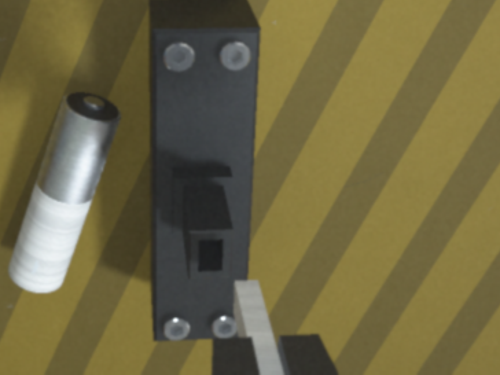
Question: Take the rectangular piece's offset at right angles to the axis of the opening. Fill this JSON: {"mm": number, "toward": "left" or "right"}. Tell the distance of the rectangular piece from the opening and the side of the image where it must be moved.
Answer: {"mm": 5.2, "toward": "left"}

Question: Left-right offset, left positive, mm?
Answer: -5.2 mm

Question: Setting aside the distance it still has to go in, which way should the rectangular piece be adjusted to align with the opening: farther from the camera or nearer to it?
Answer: Nearer

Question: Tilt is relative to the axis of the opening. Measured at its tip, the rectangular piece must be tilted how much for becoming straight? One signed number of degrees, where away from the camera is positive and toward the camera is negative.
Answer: -3°

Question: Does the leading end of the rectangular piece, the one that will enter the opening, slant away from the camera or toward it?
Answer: away
